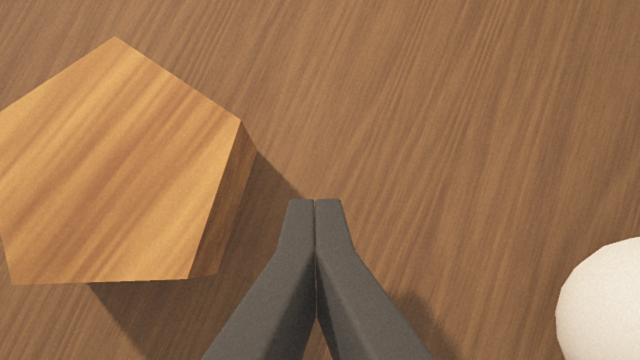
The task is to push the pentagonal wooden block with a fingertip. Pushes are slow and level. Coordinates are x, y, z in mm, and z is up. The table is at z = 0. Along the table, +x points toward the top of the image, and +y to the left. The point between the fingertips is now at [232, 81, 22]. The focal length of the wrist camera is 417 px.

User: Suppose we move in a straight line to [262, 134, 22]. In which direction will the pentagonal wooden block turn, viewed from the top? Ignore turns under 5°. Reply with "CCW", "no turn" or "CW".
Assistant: CCW

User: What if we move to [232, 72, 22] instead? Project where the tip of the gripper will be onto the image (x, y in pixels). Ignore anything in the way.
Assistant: [341, 231]

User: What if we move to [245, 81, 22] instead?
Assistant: [315, 192]

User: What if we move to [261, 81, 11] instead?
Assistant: [315, 154]

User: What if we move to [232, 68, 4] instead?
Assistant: [349, 233]

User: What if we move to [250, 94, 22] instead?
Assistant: [276, 177]

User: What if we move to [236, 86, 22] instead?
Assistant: [301, 217]
